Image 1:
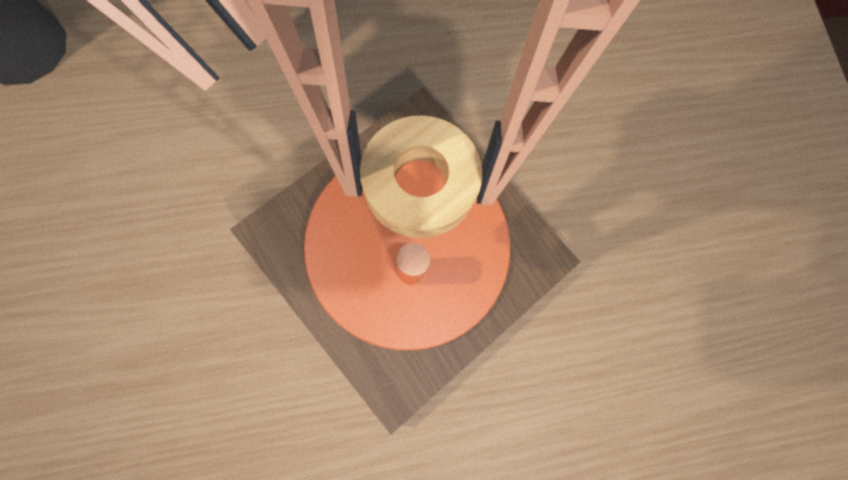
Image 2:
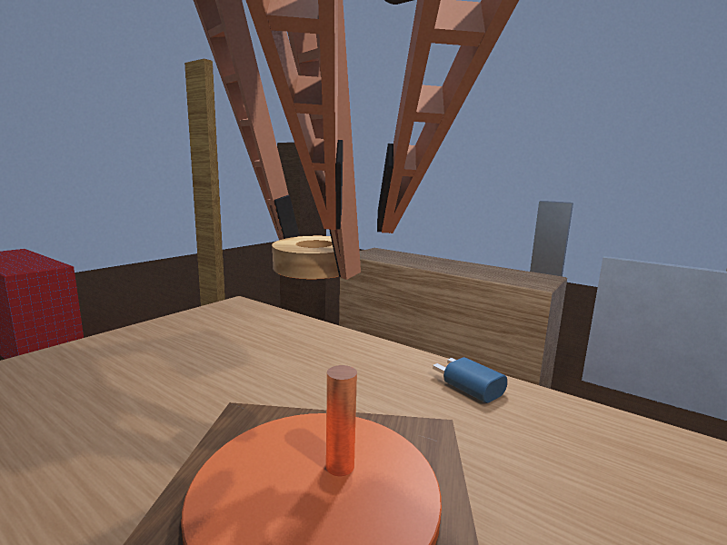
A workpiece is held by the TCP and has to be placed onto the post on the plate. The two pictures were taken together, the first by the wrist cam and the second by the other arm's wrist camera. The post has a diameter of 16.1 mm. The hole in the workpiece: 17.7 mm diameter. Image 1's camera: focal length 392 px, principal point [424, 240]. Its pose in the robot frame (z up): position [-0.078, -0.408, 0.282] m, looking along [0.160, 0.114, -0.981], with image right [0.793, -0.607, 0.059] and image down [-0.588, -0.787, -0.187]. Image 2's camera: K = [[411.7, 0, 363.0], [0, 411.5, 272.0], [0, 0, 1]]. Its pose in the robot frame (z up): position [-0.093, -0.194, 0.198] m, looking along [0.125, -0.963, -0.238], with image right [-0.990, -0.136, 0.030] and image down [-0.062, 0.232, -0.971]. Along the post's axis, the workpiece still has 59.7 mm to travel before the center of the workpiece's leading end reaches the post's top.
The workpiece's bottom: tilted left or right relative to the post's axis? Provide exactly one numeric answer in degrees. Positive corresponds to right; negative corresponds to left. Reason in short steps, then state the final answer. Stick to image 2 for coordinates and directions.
Bottom at [315, 267]
10 mm back along its center line: [315, 246]
If it were straight, that would be at [315, 246]
The difference has a component of 0.5 px left
At about 2.18 px/mm, that's 0.5 / 2.18 = 0.2 mm
Its upper end leans asin(0.2 / 10) = 1° that way, so its bottom points right
Final answer: 1
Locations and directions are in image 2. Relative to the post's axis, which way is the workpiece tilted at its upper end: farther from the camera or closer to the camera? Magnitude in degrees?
2° closer
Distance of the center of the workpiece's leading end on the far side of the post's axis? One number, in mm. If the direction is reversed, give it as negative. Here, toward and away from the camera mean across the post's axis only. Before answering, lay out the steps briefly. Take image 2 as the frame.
Bottom at [315, 267], post at [342, 372]
Gap along the axis ≈ 59.7 mm
Pushed straight on, it lands at [315, 383]
Its miss has a component of 10.7 px closer to the camera
Scale that way ≈ 0.94 px/mm
Offset = 10.7 / 0.94 = 11.4 mm
Final answer: -11.4
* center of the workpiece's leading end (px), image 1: [420, 183]
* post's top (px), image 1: [413, 259]
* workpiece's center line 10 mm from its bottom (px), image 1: [421, 172]
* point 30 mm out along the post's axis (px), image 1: [415, 249]
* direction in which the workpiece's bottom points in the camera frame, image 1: [-0.05, 0.23, 0.97]
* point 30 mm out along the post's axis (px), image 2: [343, 318]
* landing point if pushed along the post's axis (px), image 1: [414, 223]
